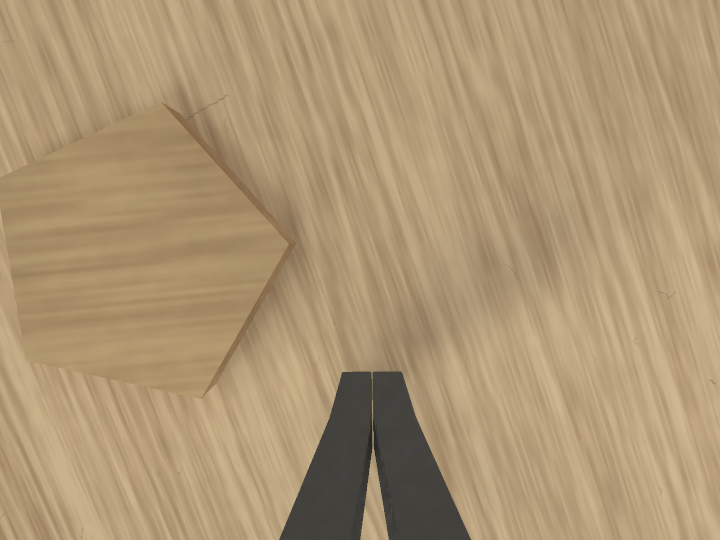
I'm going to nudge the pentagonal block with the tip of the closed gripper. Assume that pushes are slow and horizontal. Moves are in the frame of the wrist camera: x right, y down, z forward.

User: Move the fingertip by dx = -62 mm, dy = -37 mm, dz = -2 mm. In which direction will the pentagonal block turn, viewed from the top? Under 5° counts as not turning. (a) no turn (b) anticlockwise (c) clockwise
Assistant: a
